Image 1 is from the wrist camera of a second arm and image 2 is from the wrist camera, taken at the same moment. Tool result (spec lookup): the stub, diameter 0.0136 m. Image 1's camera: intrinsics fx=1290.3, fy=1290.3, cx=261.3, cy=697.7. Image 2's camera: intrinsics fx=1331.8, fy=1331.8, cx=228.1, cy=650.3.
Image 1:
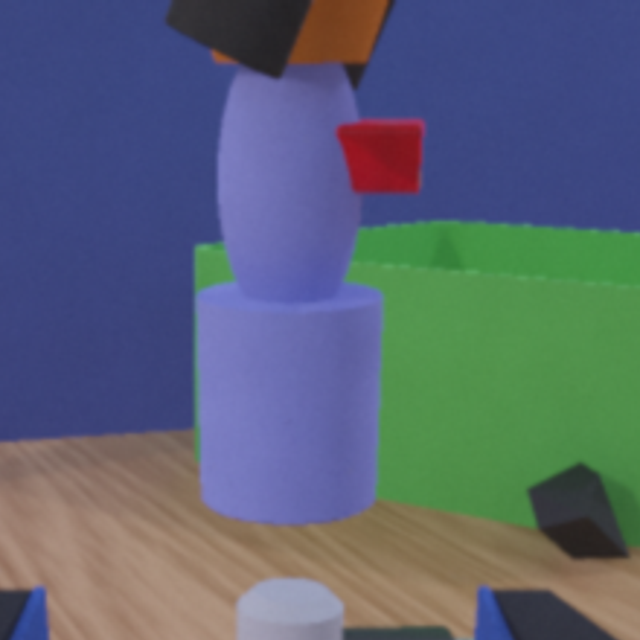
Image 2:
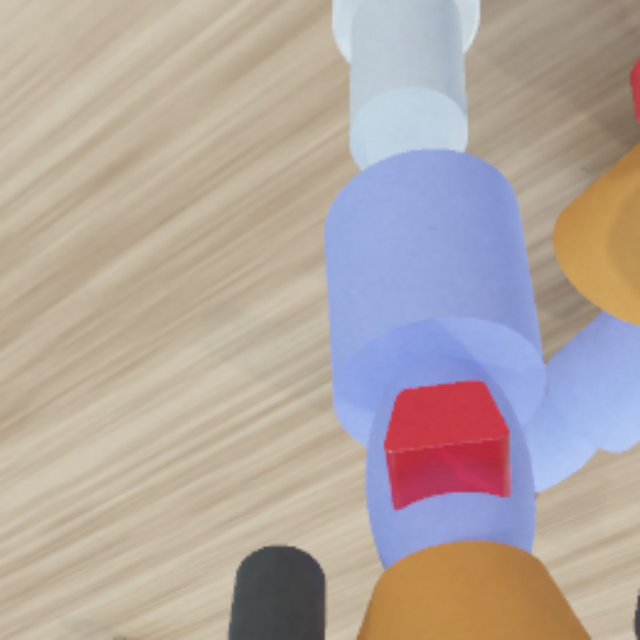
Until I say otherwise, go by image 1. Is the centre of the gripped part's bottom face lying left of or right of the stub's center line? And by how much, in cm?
0.1 cm left
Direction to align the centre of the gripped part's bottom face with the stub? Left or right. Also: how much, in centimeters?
0.1 cm right
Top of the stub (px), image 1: x=290, y=590
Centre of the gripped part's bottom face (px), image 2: x=420, y=227
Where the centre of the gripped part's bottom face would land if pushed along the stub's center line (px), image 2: x=418, y=152
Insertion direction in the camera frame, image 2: [0.06, -0.85, 0.52]
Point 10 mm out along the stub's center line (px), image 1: x=293, y=514
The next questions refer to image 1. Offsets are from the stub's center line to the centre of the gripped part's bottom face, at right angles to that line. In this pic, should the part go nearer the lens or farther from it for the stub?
Farther
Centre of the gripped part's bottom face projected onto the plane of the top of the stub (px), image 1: x=285, y=592
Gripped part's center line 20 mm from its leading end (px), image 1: x=289, y=331
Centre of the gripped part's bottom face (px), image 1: x=288, y=496
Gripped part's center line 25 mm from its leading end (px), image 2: x=439, y=400
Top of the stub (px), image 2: x=408, y=149
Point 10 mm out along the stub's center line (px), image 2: x=409, y=208
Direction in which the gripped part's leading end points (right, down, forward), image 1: [0.00, 0.89, 0.46]
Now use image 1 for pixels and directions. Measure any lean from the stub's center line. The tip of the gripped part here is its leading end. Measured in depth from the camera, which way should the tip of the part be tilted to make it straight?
Toward the camera
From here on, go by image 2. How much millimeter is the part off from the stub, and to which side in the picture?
1 mm to the right
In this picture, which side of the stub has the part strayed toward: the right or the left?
It has strayed toward the right.
